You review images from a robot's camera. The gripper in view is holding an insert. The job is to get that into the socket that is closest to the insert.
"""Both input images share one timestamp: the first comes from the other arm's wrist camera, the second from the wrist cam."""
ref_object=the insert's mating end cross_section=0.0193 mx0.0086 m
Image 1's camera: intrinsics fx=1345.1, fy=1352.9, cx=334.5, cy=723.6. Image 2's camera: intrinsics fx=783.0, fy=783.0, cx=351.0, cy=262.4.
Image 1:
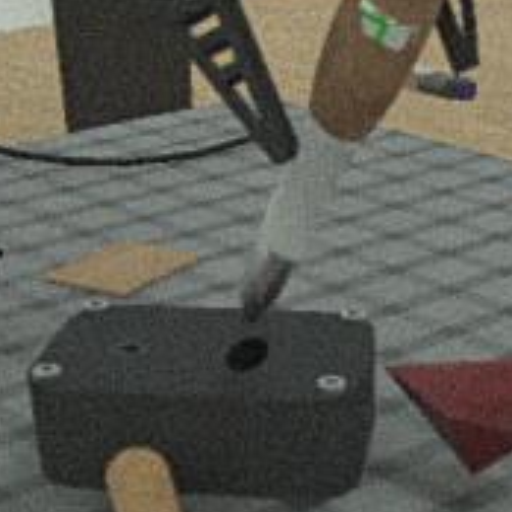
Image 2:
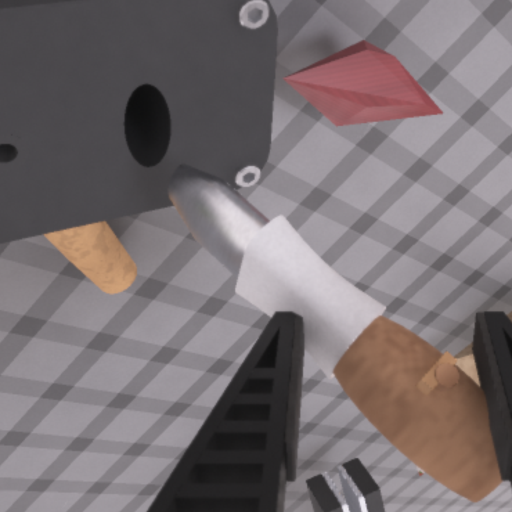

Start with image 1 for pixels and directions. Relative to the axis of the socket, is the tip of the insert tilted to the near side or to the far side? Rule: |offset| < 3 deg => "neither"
far side

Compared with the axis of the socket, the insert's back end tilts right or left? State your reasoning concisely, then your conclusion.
Tip at (251, 306)
50 mm back along its center line: (352, 87)
If it were straight, that would be at (238, 32)
The difference has a component of 109.3 px right
At about 5.61 px/mm, that's 109.3 / 5.61 = 19.5 mm
Its back end leans asin(19.5 / 50) = 23° that way, so its tip points left
So: right

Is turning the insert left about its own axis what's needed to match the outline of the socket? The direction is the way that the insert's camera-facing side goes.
yes

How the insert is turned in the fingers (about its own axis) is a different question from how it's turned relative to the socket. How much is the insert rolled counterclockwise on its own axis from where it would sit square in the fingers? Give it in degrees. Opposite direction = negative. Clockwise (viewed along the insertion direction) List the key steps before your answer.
Across its tip, its midline runs from (240, 301) to (261, 312)
Square in the fingers, that would run from (240, 304) to (261, 309)
So it's rolled about 20° clockwise
So: -20

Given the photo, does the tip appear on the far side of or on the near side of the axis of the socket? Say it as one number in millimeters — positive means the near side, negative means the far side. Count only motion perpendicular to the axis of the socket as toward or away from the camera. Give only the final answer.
4.7

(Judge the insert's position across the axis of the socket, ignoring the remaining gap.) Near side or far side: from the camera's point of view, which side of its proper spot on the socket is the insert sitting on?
Near side
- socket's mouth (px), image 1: (247, 354)
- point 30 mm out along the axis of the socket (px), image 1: (240, 206)
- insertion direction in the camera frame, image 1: [0.01, 0.80, 0.60]
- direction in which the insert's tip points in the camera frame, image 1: [-0.40, 0.54, 0.74]
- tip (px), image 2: (178, 182)
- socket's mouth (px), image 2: (148, 127)
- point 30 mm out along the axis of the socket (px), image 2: (198, 236)
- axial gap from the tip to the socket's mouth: 11.6 mm
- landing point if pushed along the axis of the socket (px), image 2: (160, 143)
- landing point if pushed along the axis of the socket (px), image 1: (253, 362)

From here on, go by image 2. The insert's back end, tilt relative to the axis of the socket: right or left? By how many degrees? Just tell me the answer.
right, 21 deg
